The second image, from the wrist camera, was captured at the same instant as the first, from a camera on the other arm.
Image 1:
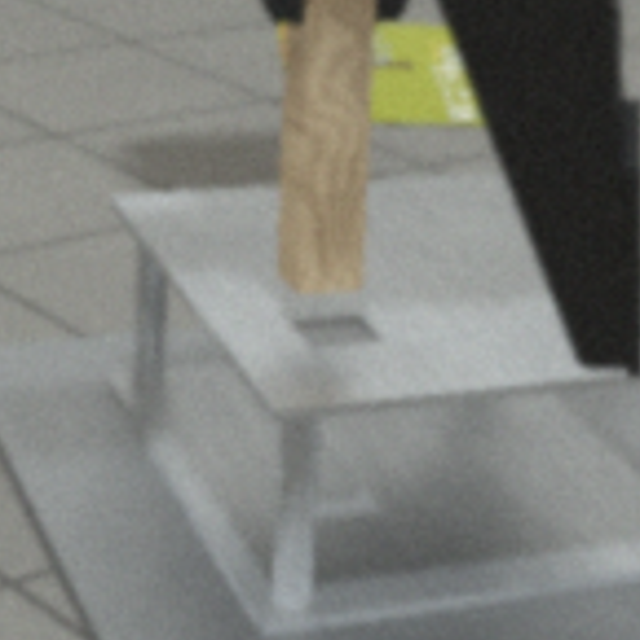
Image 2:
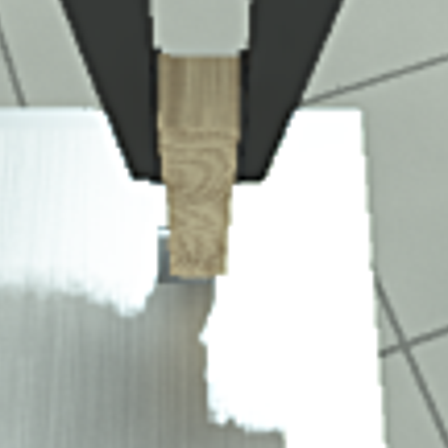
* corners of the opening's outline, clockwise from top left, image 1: [290, 320], [360, 314], [384, 341], [313, 347]
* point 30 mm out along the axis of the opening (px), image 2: [184, 187]
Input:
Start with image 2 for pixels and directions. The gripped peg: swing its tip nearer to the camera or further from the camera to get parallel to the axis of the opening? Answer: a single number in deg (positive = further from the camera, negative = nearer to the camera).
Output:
-3
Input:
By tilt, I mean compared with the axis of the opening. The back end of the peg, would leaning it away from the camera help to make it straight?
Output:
Yes
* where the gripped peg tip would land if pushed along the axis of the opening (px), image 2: [199, 263]
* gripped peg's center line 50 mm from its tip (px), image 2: [199, 139]
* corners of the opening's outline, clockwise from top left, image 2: [156, 226], [215, 226], [215, 282], [155, 282]
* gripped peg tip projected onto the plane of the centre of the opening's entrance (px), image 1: [317, 328]
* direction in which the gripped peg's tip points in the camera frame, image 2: [0.00, 0.44, 0.90]
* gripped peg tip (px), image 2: [199, 249]
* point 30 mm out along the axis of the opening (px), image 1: [349, 125]
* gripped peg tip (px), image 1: [319, 282]
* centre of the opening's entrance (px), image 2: [185, 254]
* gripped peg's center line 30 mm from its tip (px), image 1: [328, 71]
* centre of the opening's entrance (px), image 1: [337, 330]
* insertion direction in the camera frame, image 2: [0.00, 0.49, 0.87]
